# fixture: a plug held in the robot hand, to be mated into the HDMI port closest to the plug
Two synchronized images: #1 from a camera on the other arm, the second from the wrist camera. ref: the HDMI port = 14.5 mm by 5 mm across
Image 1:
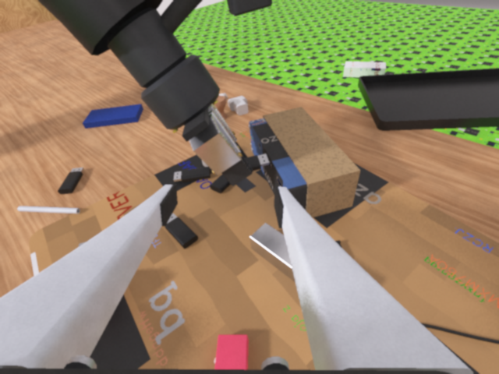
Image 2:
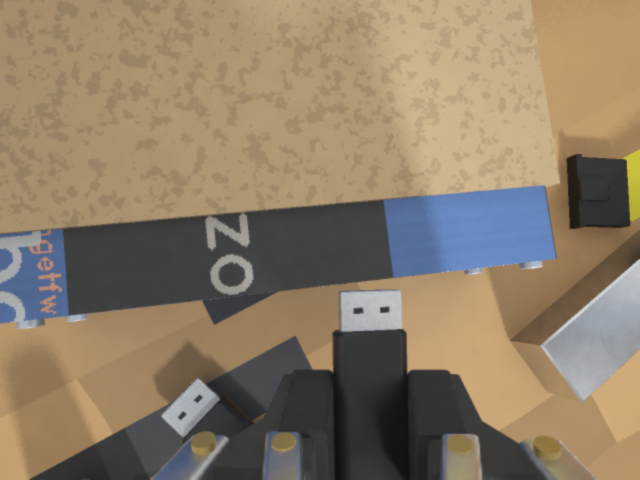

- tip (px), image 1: [267, 159]
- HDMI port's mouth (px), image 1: [268, 163]
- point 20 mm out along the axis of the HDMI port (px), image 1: [250, 168]
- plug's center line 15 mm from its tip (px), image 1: [253, 163]
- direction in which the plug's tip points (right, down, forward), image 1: [0.97, -0.24, 0.02]
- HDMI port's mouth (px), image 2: [338, 284]
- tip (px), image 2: [368, 290]
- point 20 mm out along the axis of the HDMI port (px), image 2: [348, 367]
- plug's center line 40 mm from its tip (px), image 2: [372, 468]
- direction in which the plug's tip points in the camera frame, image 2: [-0.02, -1.00, 0.04]
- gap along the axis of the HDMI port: 2 mm
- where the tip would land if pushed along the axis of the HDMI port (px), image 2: [367, 280]
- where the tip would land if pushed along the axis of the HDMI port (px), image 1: [270, 159]
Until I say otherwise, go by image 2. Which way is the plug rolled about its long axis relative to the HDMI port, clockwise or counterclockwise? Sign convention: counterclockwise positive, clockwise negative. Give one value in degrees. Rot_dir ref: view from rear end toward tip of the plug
-2
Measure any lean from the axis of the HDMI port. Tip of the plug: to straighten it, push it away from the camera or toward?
Away
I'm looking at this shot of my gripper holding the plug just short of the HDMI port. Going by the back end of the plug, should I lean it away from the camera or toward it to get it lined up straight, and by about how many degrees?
Toward the camera, 3°
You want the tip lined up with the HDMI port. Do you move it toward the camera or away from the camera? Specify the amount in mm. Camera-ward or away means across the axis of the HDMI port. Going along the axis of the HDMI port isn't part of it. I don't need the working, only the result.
away, 8 mm
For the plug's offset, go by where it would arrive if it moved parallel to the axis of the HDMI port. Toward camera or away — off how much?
8 mm toward the camera.
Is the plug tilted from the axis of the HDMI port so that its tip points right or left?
right
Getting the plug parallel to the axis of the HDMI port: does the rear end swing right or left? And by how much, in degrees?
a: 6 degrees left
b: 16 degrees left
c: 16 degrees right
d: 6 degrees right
d
